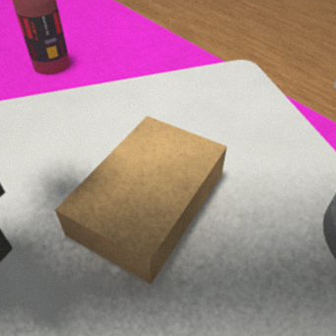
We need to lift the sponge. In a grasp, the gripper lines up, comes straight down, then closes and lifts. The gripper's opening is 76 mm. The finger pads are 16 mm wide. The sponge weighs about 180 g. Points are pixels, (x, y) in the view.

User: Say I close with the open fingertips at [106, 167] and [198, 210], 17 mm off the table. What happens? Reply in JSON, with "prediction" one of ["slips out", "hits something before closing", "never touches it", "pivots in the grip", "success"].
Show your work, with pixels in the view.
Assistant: Way in: clear.
The fingers overlap it by 13 mm from their tips.
Width at the pads: 68 mm
Once gripped, the pads press on it head-on.
Weight: about 180 g
Center of mass: [148, 189], 0 mm horizontally from the middle of where it's gripped
The pads can hold that.
Answer: {"prediction": "success"}
